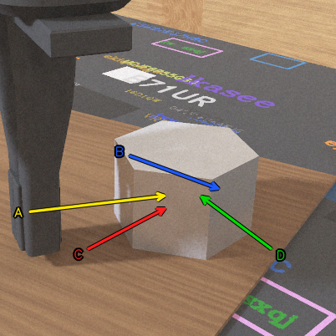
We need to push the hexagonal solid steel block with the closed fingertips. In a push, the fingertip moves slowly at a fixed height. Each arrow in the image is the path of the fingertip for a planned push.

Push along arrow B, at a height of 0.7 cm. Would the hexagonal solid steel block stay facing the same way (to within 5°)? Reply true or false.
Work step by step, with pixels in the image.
The push goes from (129, 155) to (218, 188).
In the image, it goes mostly right.
The center of mass is at (182, 185). Projected to the push's height, it's at (181, 204).
The push's line passes above the center of mass.
Pushing right, above the center of mass, turns it clockwise.
Answer: false
